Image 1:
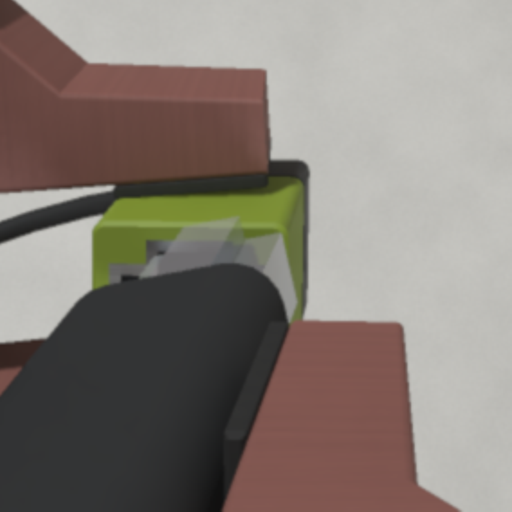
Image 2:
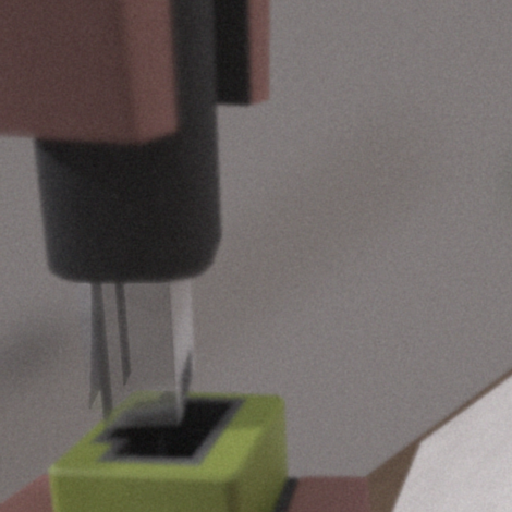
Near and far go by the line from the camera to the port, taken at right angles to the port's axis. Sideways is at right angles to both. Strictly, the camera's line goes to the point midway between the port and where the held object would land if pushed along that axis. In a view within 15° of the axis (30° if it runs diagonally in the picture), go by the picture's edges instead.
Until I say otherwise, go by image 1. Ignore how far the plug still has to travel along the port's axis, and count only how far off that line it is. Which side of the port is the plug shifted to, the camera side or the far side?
The camera side, 4.9 mm.
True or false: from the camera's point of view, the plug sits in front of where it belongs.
True
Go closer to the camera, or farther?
Farther.
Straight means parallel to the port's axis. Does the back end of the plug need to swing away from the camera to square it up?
No
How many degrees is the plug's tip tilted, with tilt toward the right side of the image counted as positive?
2.0°
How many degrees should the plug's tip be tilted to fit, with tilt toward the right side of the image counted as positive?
-2.0°
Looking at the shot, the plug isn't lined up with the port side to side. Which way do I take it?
Left
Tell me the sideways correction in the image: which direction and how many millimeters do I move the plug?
Left, 1.7 mm
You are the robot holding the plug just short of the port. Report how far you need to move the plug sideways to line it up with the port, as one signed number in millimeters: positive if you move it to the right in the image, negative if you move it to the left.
-1.7 mm
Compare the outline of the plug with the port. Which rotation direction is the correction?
Clockwise
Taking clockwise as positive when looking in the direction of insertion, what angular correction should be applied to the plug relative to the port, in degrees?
12.9°
